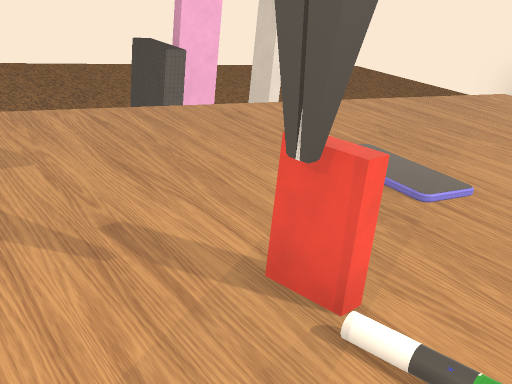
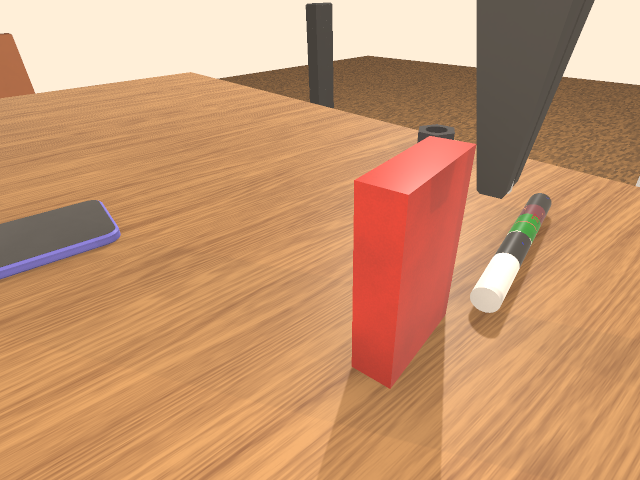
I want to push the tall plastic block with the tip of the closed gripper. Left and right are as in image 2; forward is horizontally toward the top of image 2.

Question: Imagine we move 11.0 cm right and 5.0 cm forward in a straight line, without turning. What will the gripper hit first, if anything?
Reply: Nothing
